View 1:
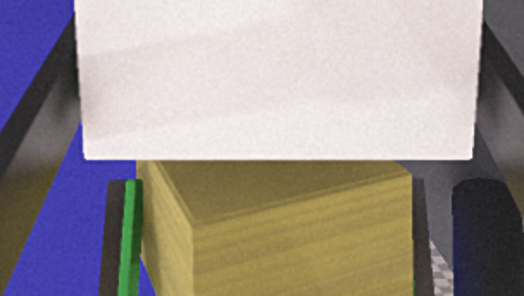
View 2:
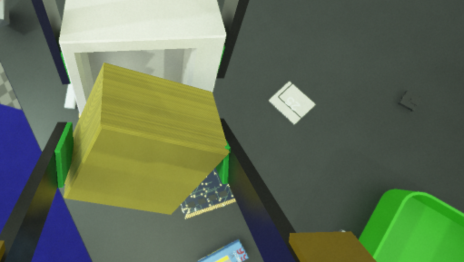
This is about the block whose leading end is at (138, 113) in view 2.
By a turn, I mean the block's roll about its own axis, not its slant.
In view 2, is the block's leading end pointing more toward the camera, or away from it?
away
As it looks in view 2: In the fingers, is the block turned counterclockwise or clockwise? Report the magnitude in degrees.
clockwise, 22°
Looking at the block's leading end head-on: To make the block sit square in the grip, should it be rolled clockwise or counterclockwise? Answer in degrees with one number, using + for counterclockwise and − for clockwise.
-22
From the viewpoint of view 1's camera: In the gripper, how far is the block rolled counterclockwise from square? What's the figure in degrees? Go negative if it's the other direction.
22
